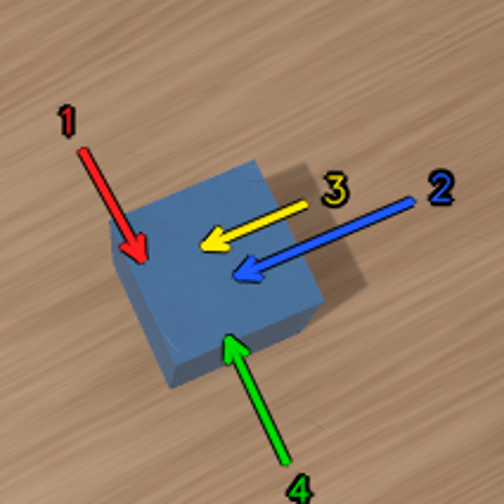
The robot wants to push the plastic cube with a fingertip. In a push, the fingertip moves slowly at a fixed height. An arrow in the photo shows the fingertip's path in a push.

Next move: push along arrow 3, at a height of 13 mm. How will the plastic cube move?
It slides, and turns counterclockwise by about 35° (seen from above).
